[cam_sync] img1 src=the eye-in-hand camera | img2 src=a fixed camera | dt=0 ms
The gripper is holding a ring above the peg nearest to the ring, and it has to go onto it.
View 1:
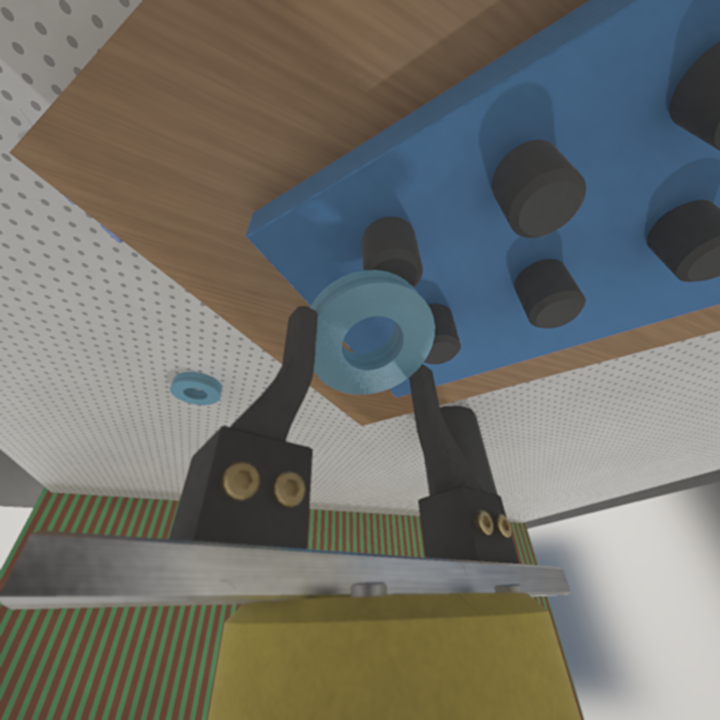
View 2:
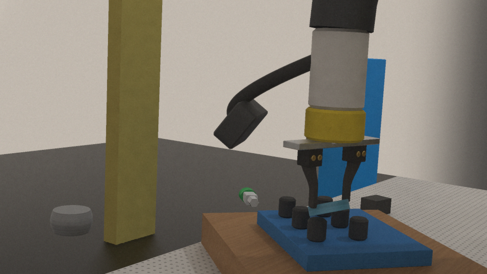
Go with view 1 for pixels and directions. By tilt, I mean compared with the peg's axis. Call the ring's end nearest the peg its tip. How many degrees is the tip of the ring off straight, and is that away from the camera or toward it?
16°, away from the camera
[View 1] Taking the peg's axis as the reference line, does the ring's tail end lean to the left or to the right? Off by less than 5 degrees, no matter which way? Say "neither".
right
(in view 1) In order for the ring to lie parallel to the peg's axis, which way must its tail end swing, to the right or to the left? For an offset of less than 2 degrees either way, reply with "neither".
left
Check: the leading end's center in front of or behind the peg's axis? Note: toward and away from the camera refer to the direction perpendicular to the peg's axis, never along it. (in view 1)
behind
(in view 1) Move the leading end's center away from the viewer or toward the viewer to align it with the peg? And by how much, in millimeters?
11.2 mm toward
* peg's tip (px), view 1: (393, 278)
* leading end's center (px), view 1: (365, 328)
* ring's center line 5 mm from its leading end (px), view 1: (369, 336)
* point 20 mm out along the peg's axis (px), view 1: (399, 325)
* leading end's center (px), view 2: (329, 212)
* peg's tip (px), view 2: (317, 218)
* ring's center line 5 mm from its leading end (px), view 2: (328, 207)
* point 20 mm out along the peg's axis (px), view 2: (318, 198)
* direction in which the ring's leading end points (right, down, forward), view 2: [0.18, 0.97, -0.14]
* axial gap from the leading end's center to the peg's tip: 9.8 mm
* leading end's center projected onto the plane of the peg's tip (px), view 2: (329, 222)
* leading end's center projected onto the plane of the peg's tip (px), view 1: (364, 307)
